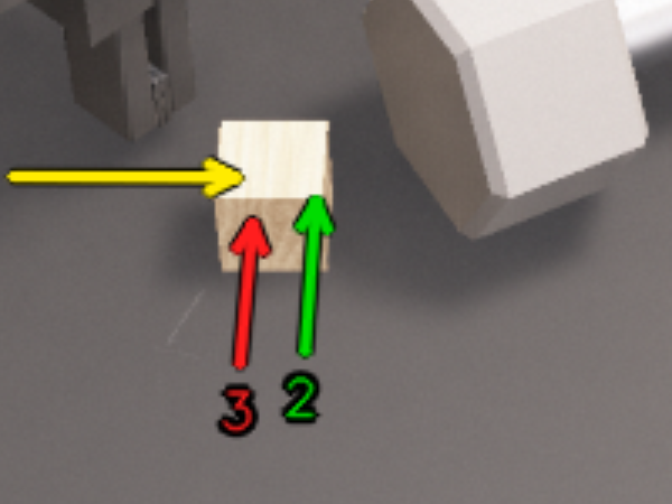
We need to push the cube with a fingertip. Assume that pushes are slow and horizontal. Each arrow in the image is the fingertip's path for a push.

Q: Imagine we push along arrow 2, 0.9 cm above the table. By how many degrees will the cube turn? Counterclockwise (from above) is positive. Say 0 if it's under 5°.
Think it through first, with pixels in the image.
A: The push goes from [305, 351] to [316, 201].
In the image, it goes mostly up.
The center of mass is at [274, 195]. Projected to the push's height, it's at [275, 204].
The push's line passes right of the center of mass.
Pushing up, right of the center of mass, turns it counterclockwise.
Answer: 47
